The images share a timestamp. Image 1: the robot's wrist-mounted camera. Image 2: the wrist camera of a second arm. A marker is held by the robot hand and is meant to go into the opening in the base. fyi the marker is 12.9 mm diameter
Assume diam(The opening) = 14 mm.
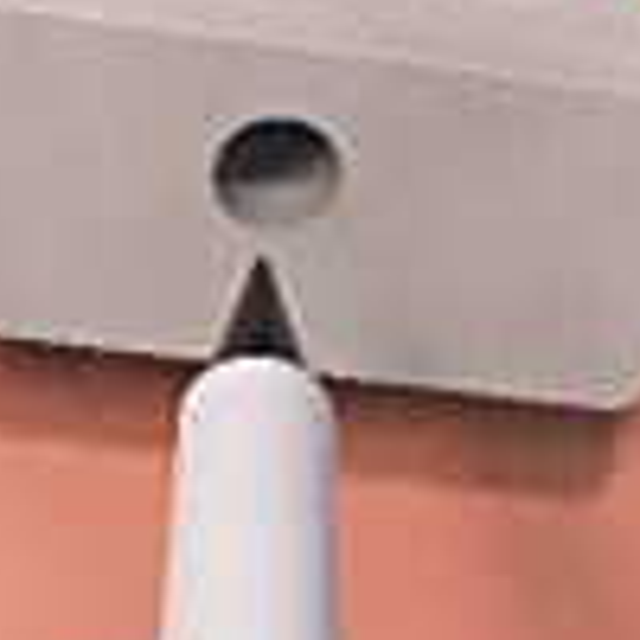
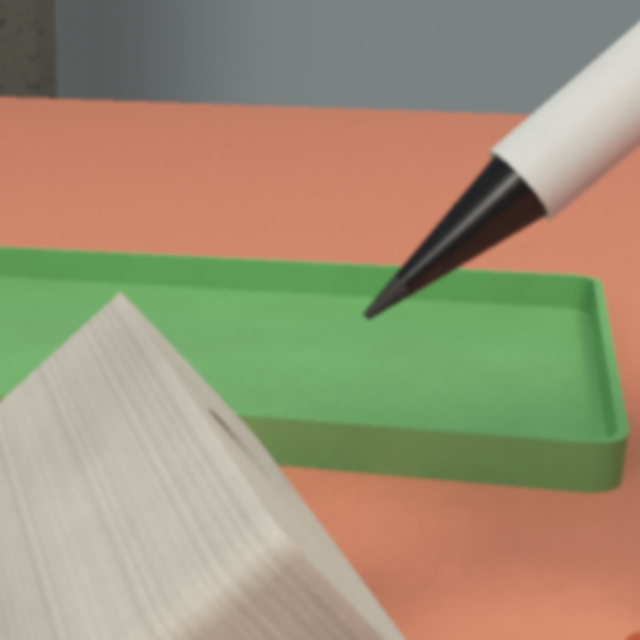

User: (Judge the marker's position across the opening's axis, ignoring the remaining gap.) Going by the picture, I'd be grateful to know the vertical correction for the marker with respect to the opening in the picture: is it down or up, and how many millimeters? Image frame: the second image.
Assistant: Down, 2 mm

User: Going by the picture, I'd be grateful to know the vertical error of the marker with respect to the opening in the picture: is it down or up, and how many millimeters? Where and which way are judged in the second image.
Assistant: Up, 2 mm

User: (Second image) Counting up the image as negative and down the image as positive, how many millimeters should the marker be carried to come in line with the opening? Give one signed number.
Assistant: +2 mm

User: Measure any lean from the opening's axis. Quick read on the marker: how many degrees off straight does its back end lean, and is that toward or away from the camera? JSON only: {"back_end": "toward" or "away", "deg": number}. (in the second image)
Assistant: {"back_end": "toward", "deg": 1.7}

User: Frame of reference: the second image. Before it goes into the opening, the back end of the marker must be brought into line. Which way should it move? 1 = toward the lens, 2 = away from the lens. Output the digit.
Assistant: 2

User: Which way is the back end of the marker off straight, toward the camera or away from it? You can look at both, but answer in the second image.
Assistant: Toward the camera, by 1.7°.

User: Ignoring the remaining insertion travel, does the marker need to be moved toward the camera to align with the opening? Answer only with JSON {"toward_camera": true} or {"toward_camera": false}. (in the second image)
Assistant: {"toward_camera": false}

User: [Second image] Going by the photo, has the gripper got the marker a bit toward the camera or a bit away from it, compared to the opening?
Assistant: A bit toward the camera, 4 mm.
